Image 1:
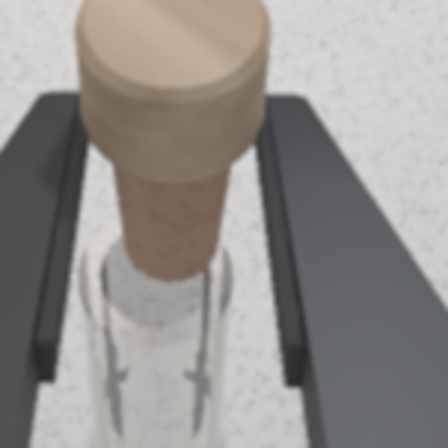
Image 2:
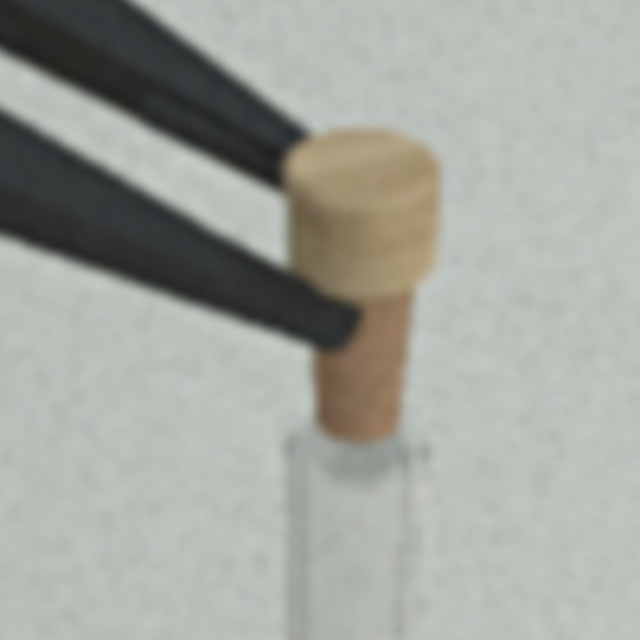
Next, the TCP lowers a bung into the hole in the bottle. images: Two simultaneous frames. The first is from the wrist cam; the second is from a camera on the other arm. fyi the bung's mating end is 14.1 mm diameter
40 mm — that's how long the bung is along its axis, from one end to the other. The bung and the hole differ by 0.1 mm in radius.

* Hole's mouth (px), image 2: (356, 448)
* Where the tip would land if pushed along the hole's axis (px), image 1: (170, 268)
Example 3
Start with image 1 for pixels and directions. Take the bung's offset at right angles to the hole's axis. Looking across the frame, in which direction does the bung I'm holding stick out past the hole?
To the right.
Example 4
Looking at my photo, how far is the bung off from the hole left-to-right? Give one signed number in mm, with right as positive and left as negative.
+1.9 mm
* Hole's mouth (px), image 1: (155, 273)
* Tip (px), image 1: (171, 238)
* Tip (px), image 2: (358, 417)
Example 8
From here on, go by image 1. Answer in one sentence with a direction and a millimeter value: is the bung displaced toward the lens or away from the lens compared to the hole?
It is displaced 0.7 mm away from the lens.
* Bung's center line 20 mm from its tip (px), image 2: (360, 295)
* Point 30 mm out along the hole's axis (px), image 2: (360, 266)
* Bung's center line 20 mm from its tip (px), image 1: (172, 140)
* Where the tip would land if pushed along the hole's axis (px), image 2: (357, 457)
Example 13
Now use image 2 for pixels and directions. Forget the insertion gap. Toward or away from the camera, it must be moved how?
Away from the camera
